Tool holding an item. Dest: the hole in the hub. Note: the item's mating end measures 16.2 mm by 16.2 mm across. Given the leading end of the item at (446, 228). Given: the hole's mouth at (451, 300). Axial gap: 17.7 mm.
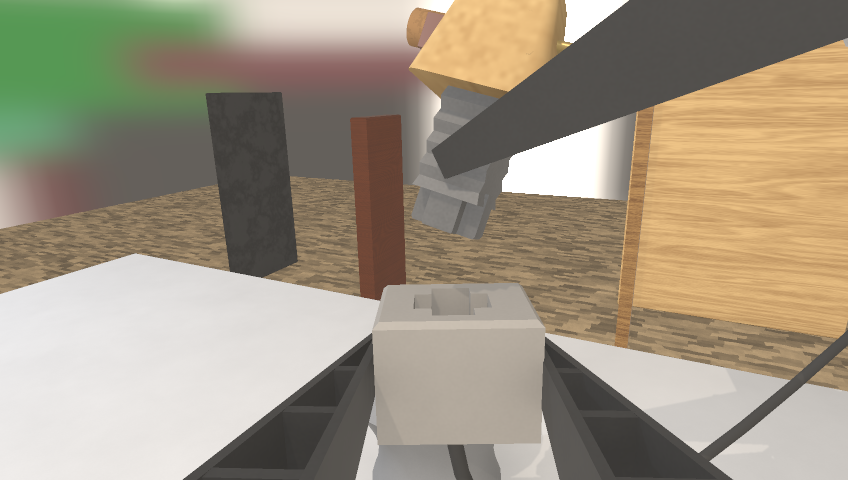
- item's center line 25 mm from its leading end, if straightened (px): (444, 121)
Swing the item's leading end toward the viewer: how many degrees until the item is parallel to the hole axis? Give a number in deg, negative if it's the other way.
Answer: -8
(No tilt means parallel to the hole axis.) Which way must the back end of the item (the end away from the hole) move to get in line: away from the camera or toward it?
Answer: Toward it
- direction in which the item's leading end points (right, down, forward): [-0.31, 0.94, 0.11]
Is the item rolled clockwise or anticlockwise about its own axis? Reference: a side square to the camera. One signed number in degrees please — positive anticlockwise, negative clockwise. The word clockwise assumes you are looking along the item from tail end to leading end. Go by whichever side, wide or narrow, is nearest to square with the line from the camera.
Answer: -16
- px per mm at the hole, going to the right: 4.1
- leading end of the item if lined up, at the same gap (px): (451, 230)
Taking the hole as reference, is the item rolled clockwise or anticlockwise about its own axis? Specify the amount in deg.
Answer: 20° clockwise
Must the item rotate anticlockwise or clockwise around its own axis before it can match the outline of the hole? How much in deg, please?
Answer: 20° anticlockwise
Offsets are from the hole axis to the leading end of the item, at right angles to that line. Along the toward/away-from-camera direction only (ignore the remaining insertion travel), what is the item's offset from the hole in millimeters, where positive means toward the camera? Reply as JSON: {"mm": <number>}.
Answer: {"mm": -1}
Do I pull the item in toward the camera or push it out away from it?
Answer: Pull it in toward the camera, 1 mm.
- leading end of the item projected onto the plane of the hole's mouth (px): (446, 298)
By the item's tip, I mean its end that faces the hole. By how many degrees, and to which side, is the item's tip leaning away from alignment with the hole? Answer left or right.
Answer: 19 degrees, left
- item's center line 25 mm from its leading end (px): (479, 127)
